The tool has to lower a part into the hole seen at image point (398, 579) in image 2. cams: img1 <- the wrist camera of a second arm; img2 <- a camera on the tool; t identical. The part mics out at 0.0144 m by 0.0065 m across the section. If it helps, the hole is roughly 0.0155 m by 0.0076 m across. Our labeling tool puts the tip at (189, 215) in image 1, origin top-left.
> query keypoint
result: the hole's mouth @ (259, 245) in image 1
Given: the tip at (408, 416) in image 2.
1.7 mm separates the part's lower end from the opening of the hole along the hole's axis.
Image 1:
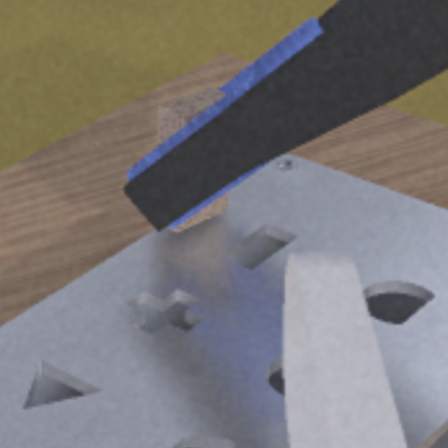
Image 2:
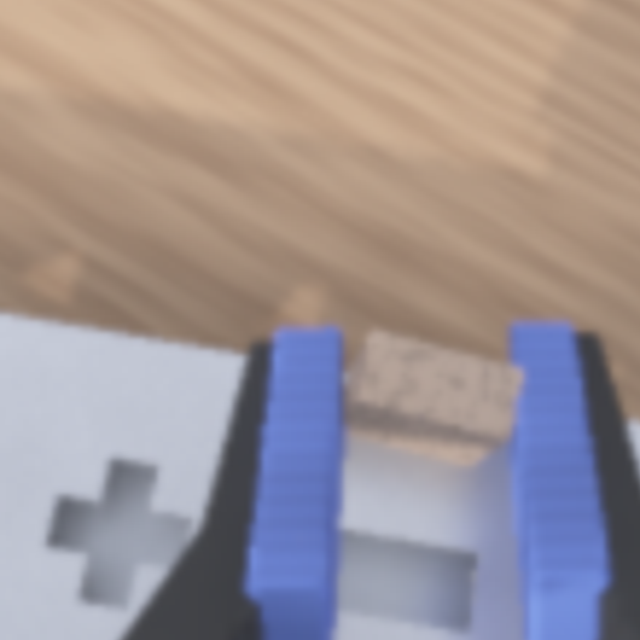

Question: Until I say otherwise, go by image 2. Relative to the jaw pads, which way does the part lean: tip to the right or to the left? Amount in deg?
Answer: Left, 8°
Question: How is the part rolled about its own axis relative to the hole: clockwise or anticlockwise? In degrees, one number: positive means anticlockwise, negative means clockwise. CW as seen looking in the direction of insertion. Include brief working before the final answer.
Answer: Across its tip, its midline runs from (341, 399) to (475, 434)
Matched to the hole, that would run from (340, 404) to (476, 429)
So it's rolled about 4° clockwise
Final answer: -4
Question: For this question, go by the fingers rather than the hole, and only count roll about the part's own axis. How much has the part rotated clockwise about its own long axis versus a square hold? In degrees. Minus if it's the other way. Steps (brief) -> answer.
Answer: Across its tip, its midline runs from (341, 399) to (475, 434)
Square in the fingers, that would run from (338, 417) to (477, 416)
So it's rolled about 15° clockwise
Final answer: +15
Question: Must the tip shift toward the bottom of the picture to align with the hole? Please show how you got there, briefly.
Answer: Tip at (408, 416), hole at (398, 579)
Gap along the axis ≈ 1.7 mm
Pushed straight in, it lands at (407, 419)
Its miss has a component of 160.2 px toward the top of the picture
Scale that way ≈ 10.4 px/mm
Offset = 160.2 / 10.4 = 15.4 mm
Final answer: Yes
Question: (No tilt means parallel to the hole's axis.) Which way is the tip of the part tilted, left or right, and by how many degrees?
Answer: Left, 4 degrees
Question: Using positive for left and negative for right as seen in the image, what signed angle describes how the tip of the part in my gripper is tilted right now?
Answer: 4°
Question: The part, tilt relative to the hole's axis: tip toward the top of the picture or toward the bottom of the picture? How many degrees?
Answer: Up, 1°
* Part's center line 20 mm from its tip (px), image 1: (197, 120)
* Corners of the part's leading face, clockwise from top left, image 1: (151, 220), (202, 198), (227, 210), (176, 232)
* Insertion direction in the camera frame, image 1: [-0.01, 0.88, 0.47]
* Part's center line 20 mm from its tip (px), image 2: (435, 390)
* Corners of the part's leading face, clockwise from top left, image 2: (349, 367), (482, 403), (468, 466), (333, 430)
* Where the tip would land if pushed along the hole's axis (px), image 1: (189, 222)
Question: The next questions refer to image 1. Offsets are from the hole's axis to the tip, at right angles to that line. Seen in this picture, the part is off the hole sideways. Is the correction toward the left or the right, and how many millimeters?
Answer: Toward the right, 13.4 mm
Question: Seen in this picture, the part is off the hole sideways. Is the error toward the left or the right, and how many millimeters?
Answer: Toward the left, 13.4 mm
